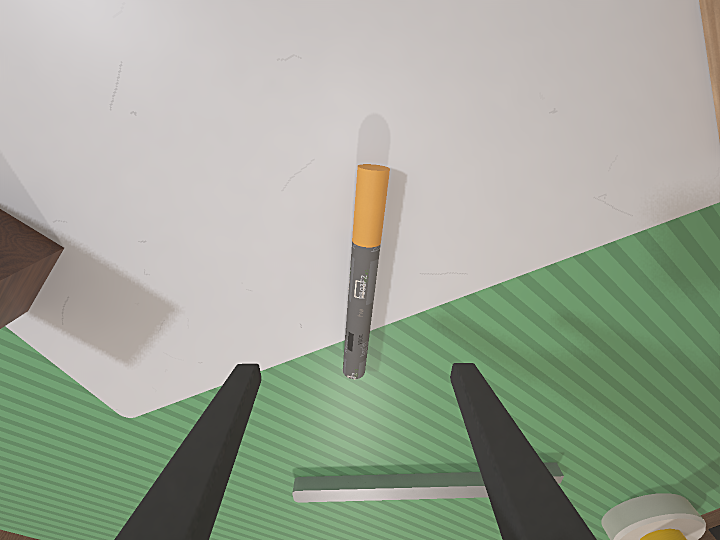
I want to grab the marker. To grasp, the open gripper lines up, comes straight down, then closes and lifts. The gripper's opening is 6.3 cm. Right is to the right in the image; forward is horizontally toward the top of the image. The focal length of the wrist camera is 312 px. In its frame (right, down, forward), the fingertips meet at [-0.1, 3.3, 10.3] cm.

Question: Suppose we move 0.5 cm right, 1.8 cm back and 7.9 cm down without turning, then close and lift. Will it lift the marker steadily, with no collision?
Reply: No.

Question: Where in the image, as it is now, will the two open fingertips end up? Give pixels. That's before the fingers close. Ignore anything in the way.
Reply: [310, 289] and [419, 289]

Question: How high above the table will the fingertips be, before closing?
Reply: 1.5 cm
